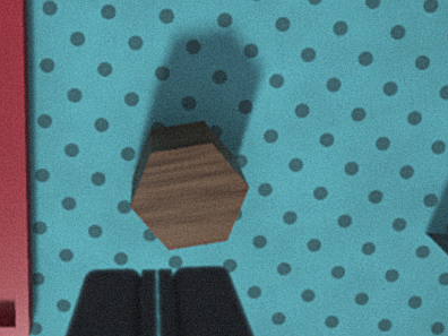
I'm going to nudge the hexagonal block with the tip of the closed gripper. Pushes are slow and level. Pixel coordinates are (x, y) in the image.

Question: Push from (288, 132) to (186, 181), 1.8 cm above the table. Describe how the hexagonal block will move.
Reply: It slides along with almost no turn.
